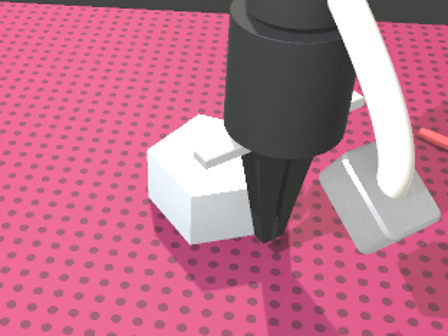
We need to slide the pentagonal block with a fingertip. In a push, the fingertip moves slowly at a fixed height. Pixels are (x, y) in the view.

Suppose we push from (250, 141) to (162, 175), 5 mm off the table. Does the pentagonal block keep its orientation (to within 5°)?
No
